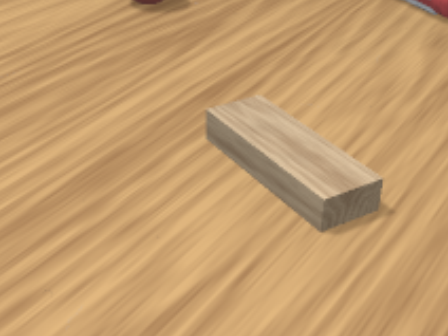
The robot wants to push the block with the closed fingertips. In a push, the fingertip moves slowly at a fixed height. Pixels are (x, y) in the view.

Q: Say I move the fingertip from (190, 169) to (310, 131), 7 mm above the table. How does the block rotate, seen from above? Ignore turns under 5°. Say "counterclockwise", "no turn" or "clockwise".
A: clockwise

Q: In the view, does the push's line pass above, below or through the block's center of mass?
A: Above it

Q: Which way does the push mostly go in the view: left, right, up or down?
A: right
